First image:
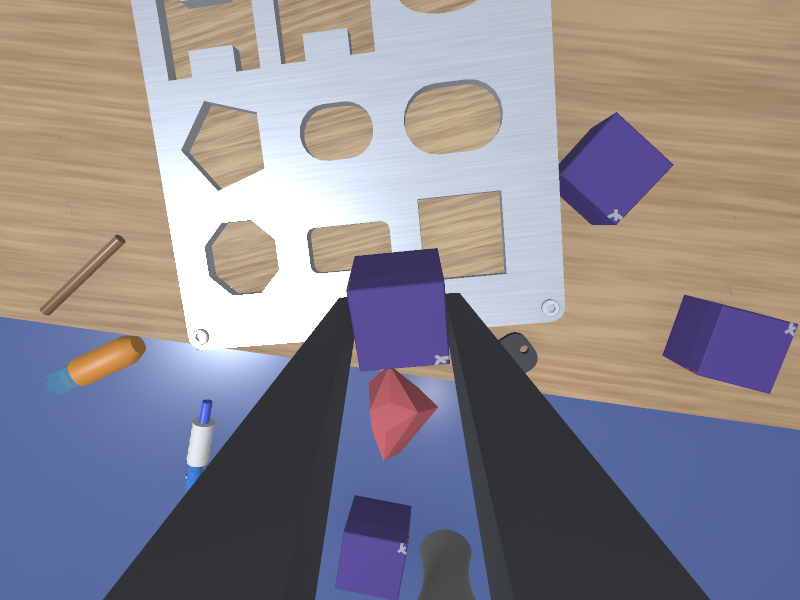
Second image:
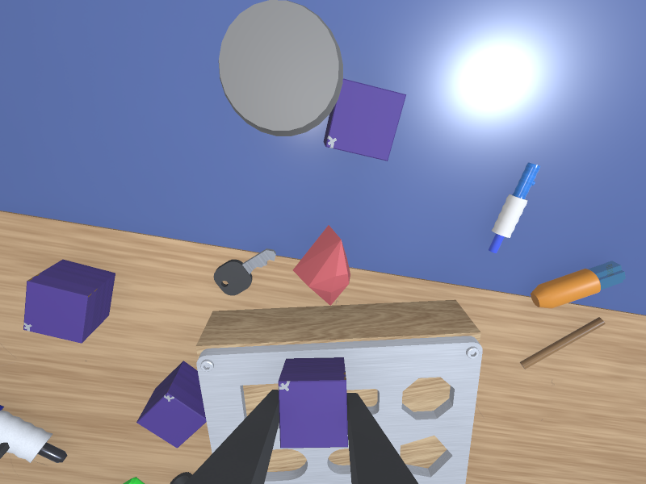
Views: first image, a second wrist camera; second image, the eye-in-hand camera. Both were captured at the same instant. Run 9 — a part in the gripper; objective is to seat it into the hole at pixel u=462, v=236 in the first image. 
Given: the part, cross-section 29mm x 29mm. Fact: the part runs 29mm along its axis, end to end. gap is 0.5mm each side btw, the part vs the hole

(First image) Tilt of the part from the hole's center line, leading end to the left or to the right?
Left
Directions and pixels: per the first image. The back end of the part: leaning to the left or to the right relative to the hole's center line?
Right
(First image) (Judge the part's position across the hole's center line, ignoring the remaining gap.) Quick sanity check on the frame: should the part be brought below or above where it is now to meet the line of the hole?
Above
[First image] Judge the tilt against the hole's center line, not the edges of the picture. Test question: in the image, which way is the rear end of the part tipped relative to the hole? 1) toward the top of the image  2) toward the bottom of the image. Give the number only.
2
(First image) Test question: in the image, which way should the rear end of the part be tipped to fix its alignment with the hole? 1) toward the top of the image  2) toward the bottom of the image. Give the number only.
1
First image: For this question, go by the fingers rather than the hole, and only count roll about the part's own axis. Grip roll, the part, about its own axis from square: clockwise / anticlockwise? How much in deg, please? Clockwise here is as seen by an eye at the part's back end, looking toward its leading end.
3.5 degrees anticlockwise
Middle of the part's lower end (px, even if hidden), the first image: (400, 289)
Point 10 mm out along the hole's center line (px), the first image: (463, 237)
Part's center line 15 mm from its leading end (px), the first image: (400, 308)
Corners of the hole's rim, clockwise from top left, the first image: (417, 199), (501, 190), (506, 273), (424, 281)
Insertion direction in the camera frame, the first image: [0.08, -0.16, 0.99]
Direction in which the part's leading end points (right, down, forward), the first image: [0.00, -0.44, 0.90]
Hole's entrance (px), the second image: (271, 407)
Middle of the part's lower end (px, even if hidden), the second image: (315, 386)
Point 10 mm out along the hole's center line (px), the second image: (269, 421)
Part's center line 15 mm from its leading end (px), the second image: (314, 399)
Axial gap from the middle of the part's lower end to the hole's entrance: 5.1 mm
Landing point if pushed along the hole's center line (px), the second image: (315, 379)
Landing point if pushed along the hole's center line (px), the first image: (401, 287)
